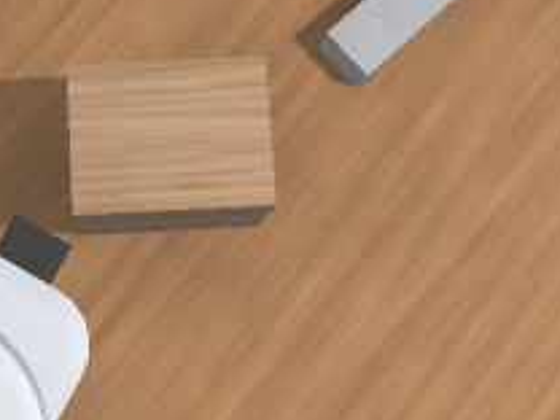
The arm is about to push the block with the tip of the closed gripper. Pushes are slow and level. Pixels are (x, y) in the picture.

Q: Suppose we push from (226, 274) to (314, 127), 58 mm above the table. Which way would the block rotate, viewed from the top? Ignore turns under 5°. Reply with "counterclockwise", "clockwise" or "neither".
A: counterclockwise
